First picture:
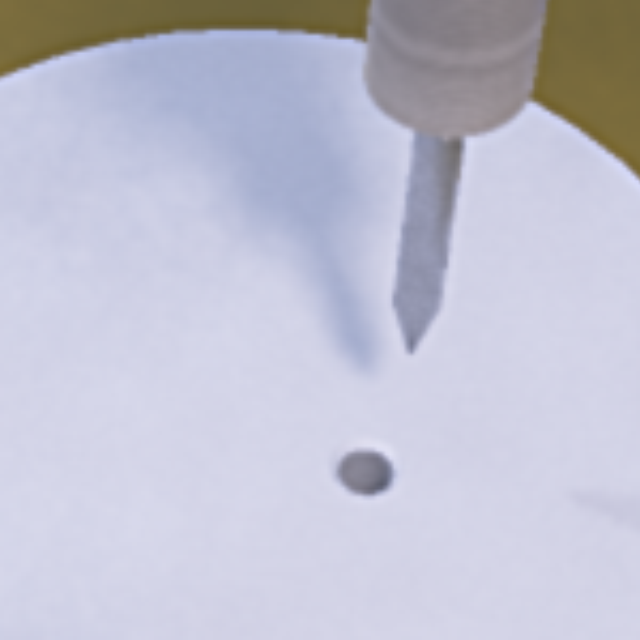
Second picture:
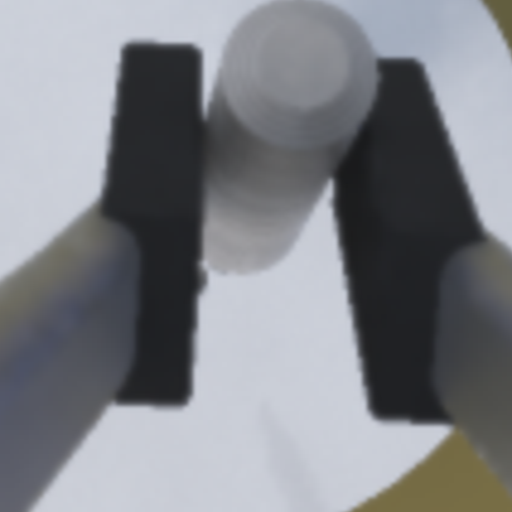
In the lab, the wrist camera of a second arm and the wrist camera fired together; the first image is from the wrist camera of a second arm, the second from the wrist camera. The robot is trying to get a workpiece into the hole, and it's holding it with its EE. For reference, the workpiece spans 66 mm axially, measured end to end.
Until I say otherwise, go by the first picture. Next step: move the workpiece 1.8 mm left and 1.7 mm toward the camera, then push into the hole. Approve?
No. Swing the workpiece's tail end 2 degrees toward the camera, pivoting on its tip. Then make that move, and guide it straight in.
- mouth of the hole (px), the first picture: (366, 466)
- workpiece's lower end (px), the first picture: (410, 351)
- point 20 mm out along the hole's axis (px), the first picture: (392, 257)
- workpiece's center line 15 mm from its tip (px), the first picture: (434, 176)
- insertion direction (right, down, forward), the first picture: [0.01, 0.54, 0.84]
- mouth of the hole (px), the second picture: (188, 276)
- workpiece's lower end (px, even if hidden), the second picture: (219, 266)
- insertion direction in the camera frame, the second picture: [-0.02, 0.32, 0.95]
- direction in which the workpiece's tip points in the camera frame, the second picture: [-0.05, 0.34, 0.94]
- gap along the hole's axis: 9.7 mm
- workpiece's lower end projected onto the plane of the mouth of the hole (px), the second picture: (215, 283)
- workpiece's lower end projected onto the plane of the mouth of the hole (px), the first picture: (397, 448)
